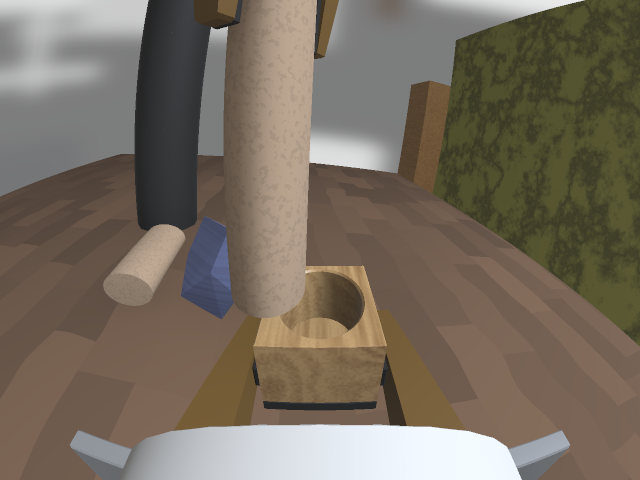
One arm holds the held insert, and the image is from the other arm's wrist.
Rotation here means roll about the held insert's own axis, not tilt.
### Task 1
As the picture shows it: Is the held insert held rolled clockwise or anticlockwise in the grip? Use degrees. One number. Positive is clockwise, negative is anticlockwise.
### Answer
-32

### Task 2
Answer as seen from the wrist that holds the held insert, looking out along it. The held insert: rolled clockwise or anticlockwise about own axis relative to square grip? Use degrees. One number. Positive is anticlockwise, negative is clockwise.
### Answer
32

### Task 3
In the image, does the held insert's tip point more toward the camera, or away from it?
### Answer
Away

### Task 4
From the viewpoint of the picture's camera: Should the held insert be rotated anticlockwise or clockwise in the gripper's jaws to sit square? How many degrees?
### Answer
32° clockwise
